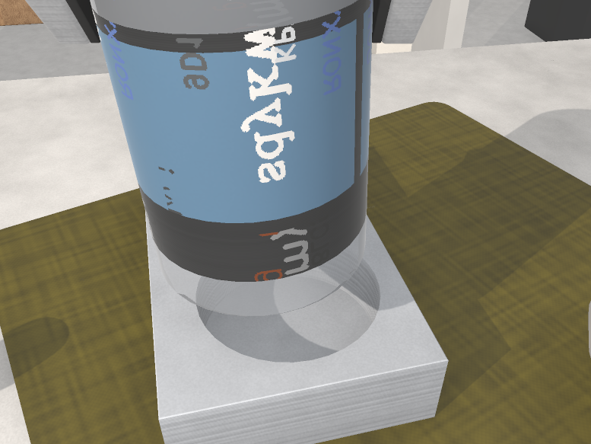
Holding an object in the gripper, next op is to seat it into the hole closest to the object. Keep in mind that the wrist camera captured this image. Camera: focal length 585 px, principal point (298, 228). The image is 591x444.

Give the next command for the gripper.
Swing the object's top 3 deg to the right, pivoting on its lower end. Shift the object 8.2 mm to the right and 9.3 mm further from the camera. Then guide it straight in.
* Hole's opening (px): (288, 289)
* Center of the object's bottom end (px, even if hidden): (262, 244)
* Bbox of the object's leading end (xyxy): [166, 190, 358, 315]
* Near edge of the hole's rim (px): (292, 362)
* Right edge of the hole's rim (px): (379, 286)
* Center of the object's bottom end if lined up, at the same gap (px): (287, 226)
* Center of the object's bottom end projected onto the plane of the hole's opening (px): (265, 308)
